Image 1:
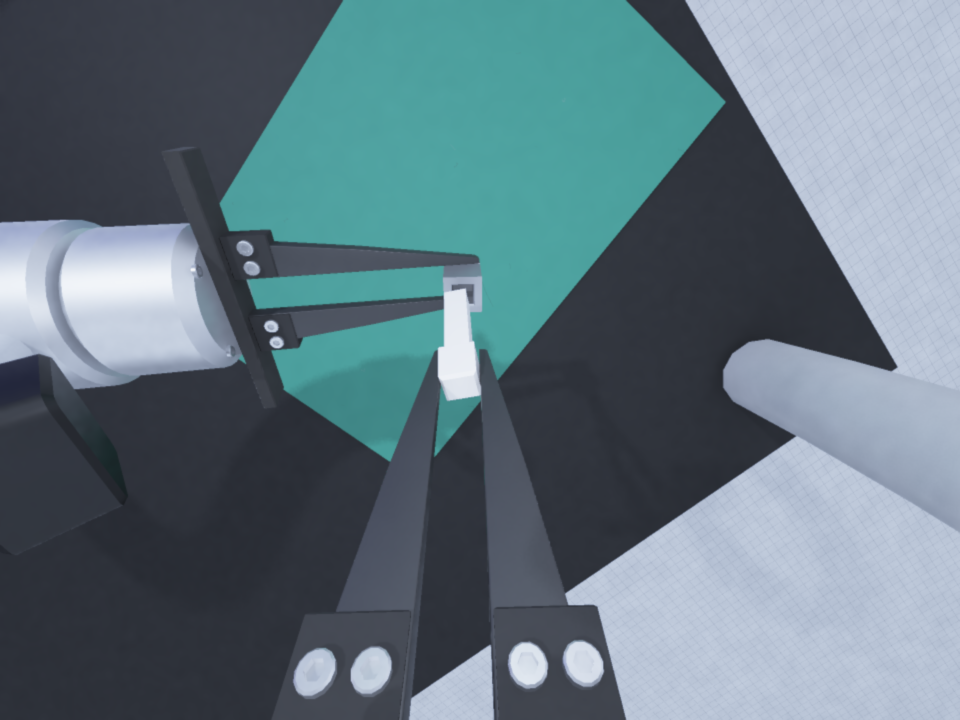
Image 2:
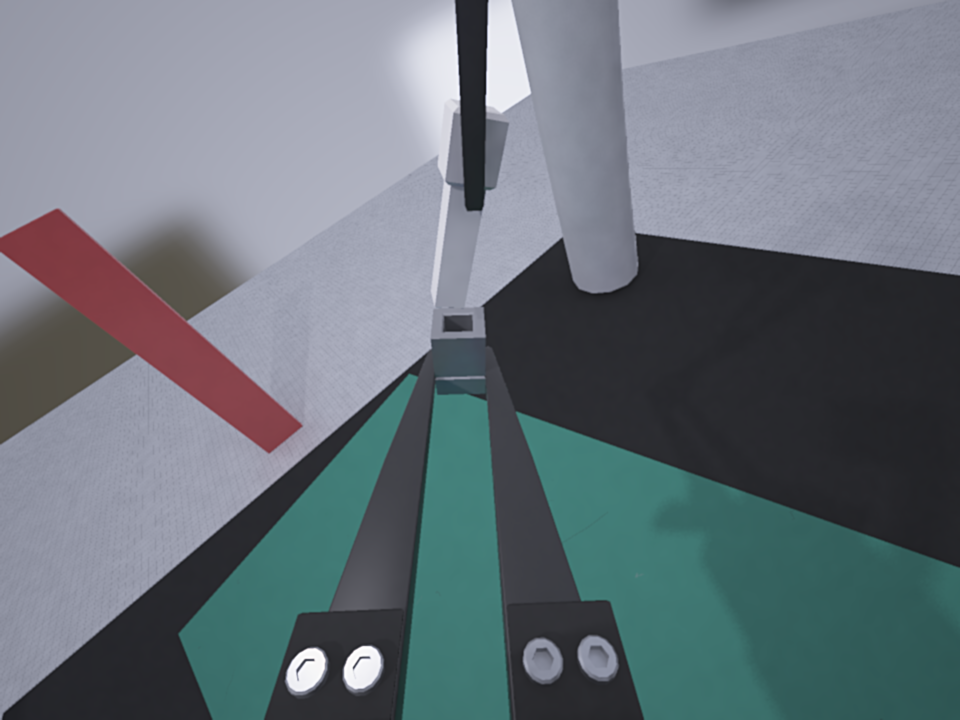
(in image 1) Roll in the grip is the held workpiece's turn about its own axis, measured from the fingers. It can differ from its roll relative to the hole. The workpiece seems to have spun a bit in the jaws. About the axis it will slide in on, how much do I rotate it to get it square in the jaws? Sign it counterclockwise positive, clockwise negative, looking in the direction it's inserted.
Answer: -10°

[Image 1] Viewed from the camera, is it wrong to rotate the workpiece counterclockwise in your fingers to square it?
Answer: Yes

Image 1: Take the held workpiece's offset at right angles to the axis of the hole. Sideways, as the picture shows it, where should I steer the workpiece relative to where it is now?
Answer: Further right

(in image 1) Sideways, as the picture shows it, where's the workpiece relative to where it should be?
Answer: Too far left

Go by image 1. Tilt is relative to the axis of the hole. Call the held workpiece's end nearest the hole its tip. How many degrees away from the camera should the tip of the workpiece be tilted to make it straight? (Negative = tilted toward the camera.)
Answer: 11°

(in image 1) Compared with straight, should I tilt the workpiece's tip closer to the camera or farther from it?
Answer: Farther from the camera.

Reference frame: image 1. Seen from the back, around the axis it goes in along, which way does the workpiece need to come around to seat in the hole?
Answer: Clockwise

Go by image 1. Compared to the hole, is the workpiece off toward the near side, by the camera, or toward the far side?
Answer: Toward the near side, 3 mm.

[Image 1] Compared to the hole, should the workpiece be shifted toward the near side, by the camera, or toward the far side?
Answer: Toward the far side, 3 mm.

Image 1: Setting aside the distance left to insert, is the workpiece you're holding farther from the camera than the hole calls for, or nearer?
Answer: Nearer
